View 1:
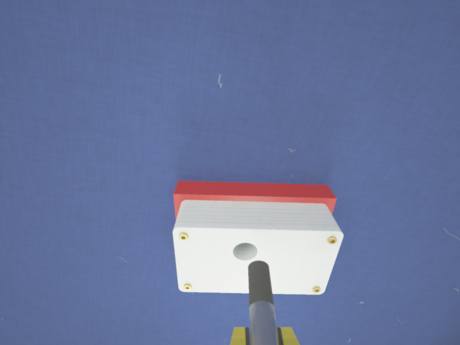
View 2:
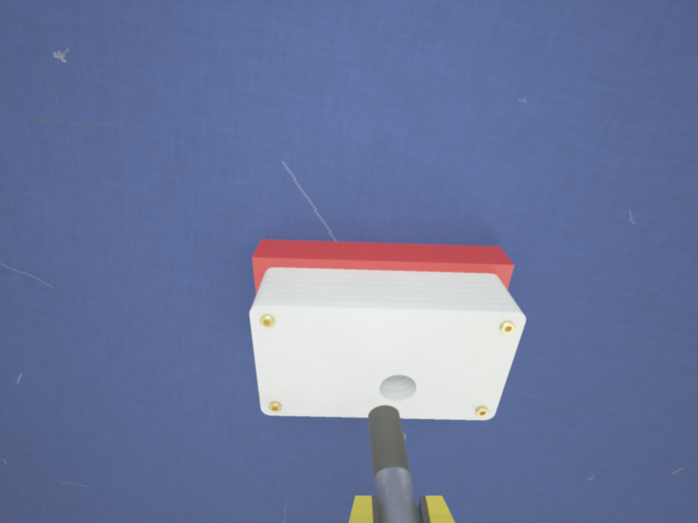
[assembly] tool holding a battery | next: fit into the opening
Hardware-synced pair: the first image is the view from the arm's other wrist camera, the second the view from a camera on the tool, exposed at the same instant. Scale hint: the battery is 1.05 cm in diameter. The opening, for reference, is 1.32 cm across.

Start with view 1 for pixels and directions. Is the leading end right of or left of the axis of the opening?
right

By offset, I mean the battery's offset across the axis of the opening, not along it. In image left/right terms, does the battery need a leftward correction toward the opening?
Yes

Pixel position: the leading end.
(258, 267)

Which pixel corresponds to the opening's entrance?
(245, 251)

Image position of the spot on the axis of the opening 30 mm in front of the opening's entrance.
(249, 306)

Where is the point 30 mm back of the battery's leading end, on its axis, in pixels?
(263, 331)

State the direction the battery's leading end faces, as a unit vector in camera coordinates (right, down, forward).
[0.04, -0.48, 0.88]

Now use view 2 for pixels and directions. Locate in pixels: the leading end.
(383, 414)

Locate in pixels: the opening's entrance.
(397, 388)

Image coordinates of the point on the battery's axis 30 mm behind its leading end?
(397, 512)

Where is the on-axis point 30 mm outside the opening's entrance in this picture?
(410, 471)

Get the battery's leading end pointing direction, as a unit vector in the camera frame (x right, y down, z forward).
[-0.04, -0.48, 0.88]

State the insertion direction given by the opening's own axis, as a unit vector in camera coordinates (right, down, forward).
[0.00, -0.48, 0.88]

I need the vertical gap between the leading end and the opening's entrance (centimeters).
1.1 cm

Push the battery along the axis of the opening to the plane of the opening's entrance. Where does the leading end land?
(381, 389)

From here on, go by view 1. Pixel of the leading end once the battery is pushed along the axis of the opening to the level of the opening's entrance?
(256, 250)
